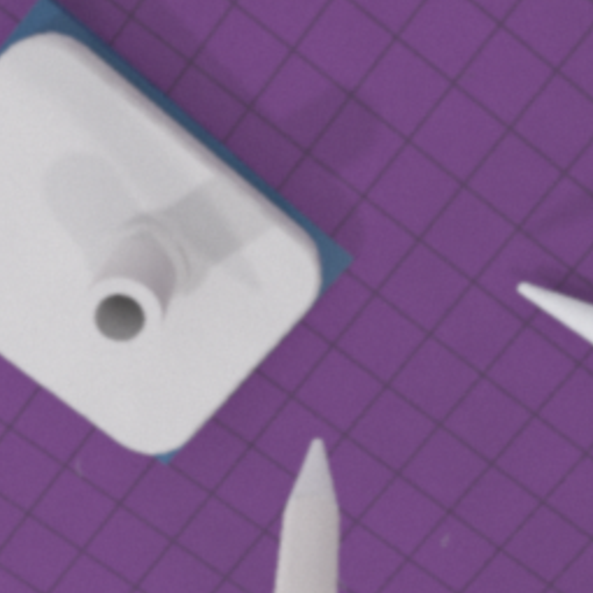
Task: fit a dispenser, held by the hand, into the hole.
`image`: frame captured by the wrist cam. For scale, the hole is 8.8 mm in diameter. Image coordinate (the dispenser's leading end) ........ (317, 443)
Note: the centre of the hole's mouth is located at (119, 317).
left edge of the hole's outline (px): (93, 313)
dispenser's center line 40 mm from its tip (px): (307, 578)
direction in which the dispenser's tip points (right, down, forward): [0.00, -0.38, 0.93]
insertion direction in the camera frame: [-0.05, -0.32, 0.95]
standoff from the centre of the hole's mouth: 4.8 mm
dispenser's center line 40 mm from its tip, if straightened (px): (320, 564)
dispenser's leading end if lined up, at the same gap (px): (115, 327)
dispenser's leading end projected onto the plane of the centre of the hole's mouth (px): (317, 432)

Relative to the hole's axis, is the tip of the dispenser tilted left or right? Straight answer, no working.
right

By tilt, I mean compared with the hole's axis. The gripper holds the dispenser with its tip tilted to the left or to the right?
The tip is tilted to the right.

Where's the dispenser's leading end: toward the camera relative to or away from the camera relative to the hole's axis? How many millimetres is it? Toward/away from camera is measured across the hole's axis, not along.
away, 14.7 mm

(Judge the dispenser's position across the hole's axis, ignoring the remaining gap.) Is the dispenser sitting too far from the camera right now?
Yes

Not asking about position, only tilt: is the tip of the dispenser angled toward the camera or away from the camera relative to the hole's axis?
toward

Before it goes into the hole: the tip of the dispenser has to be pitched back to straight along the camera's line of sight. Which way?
Away from the lens

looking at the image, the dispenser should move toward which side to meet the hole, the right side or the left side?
the left side

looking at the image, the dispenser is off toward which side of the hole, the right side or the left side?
the right side
